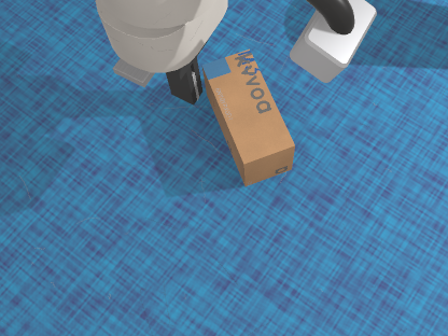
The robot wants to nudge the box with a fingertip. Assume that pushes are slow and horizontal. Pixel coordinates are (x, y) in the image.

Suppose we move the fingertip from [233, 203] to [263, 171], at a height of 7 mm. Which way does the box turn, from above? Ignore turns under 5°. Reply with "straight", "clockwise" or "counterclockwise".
counterclockwise
